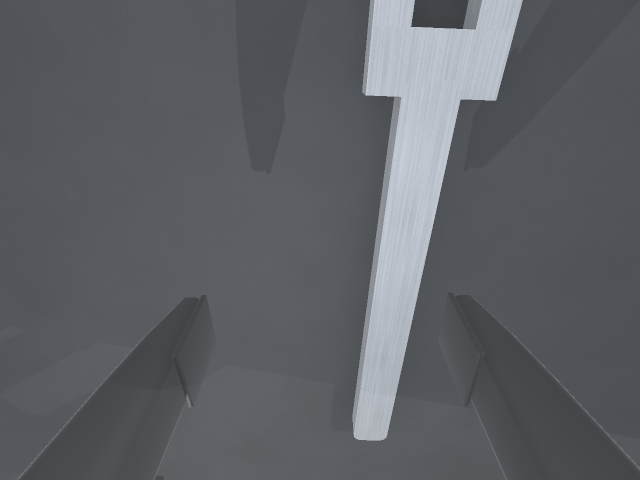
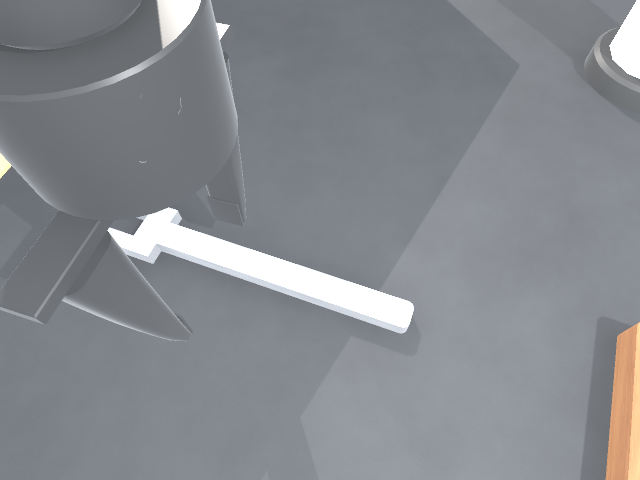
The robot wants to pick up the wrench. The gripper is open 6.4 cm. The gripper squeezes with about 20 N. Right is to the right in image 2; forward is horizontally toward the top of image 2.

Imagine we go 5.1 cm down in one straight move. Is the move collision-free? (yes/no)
no
